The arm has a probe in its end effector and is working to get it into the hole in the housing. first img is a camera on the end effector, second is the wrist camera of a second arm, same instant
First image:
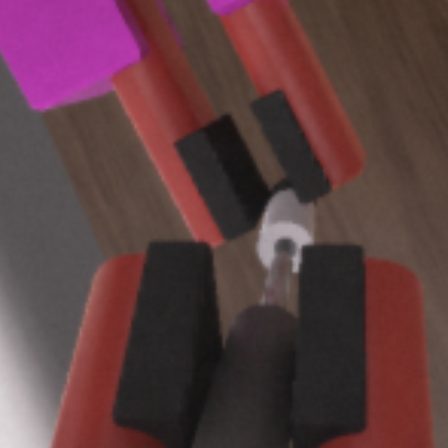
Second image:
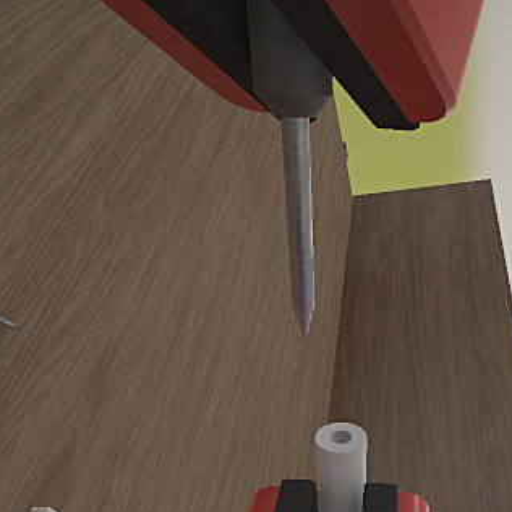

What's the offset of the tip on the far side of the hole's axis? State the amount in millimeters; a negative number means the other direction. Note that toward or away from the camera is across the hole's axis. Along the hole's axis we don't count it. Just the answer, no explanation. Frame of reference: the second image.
-5.0

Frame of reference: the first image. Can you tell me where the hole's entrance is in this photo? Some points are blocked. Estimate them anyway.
(285, 248)

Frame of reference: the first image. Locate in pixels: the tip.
(284, 252)

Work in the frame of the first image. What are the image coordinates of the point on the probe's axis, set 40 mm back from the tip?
(252, 400)

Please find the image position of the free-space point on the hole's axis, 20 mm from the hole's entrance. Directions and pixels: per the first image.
(277, 297)

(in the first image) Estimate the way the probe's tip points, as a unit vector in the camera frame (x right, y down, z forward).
[0.05, -0.26, 0.96]

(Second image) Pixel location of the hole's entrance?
(341, 436)

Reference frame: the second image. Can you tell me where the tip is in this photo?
(304, 336)

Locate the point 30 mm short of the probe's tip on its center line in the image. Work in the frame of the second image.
(292, 53)

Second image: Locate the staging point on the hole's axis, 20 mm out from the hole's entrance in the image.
(339, 325)

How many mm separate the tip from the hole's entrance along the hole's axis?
20.6 mm

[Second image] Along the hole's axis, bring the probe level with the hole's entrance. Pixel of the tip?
(312, 456)

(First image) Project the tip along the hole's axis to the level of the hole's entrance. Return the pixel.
(292, 206)

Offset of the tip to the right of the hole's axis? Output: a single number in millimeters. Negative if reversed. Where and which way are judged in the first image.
0.0
